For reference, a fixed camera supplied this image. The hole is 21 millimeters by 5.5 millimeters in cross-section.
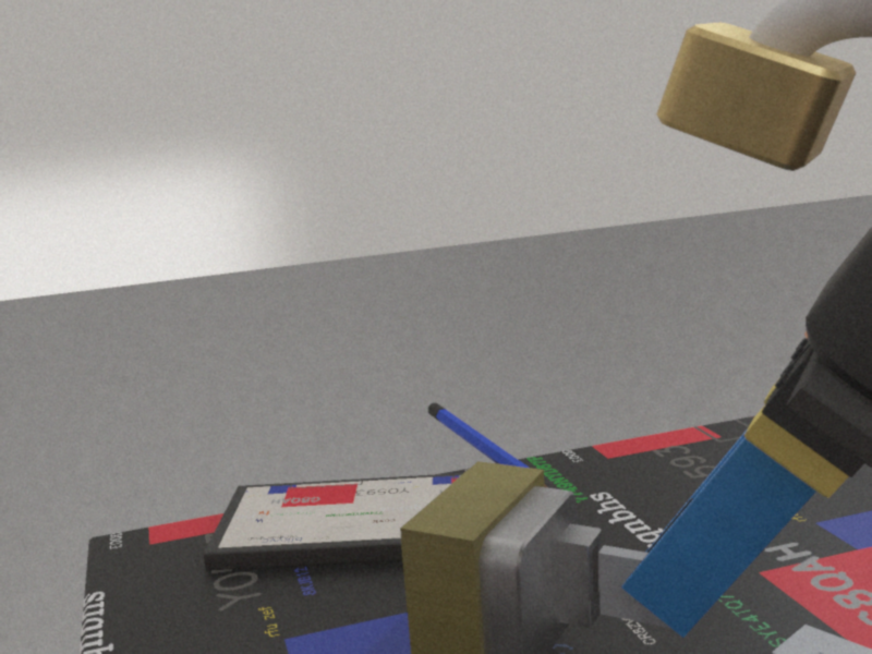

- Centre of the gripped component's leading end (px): (601, 579)
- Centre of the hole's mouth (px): (596, 578)
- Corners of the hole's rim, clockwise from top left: (598, 543), (600, 604), (594, 613), (592, 551)
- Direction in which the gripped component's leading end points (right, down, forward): [-0.88, -0.06, 0.47]
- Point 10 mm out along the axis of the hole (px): (628, 584)
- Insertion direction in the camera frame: [-0.88, -0.06, 0.47]
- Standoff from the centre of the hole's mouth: 0.2 cm
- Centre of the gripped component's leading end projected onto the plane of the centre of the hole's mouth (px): (596, 578)
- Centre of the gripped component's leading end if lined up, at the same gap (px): (601, 579)

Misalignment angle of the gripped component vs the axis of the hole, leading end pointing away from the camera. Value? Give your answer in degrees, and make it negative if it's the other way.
0

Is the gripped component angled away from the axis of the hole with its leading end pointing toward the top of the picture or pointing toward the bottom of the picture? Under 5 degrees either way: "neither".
neither

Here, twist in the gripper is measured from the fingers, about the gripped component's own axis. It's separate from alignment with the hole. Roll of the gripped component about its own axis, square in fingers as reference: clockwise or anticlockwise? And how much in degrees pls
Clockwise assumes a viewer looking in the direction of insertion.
0 degrees
